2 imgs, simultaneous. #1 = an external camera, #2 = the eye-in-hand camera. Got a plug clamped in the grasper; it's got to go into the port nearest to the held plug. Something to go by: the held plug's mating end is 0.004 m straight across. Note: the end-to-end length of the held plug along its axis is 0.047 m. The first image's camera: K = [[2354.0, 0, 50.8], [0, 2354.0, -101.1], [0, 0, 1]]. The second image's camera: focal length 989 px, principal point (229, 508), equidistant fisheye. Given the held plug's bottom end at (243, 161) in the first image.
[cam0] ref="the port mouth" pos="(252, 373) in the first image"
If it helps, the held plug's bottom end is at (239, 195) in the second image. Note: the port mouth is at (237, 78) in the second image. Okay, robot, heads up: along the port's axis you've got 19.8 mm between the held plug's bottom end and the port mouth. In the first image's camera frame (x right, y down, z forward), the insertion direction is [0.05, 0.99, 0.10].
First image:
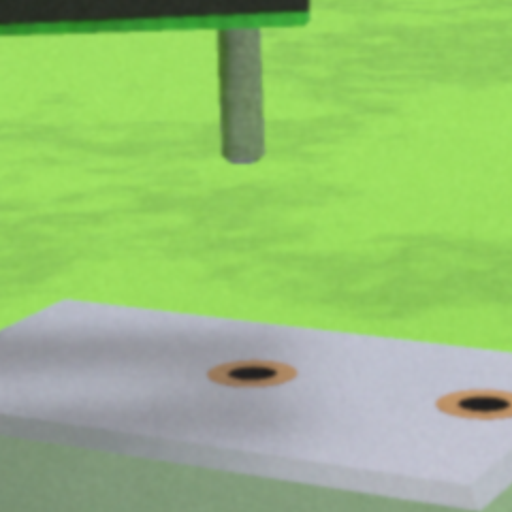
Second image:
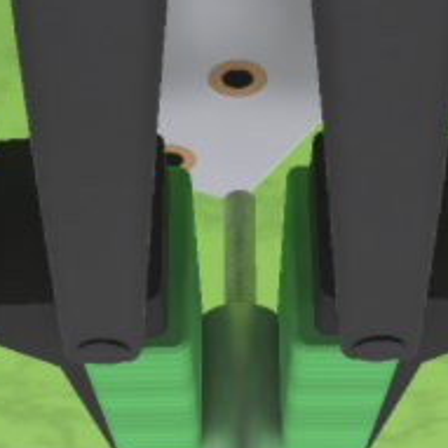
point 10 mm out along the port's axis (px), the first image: (248, 266)
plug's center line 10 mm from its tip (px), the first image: (239, 52)
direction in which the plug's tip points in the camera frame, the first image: [0.05, 0.99, 0.10]
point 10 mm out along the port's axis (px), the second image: (238, 135)
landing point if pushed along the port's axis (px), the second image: (237, 78)
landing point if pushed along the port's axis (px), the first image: (251, 373)

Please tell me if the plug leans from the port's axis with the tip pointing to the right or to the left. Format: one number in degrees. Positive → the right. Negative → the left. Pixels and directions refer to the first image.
0
